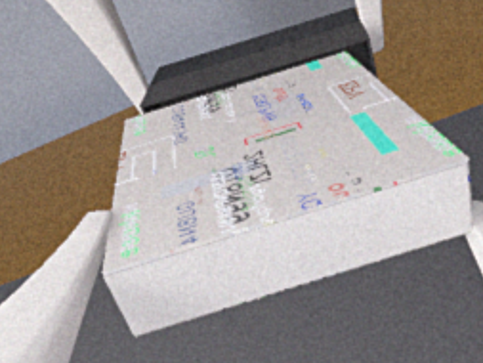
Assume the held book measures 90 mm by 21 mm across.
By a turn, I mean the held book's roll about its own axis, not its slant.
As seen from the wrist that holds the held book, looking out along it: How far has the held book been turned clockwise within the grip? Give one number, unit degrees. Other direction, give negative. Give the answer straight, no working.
-13

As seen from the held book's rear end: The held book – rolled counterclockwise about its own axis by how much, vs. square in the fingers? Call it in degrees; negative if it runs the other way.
13

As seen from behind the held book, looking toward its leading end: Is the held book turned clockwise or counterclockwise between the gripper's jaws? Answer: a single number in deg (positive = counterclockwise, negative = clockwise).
13
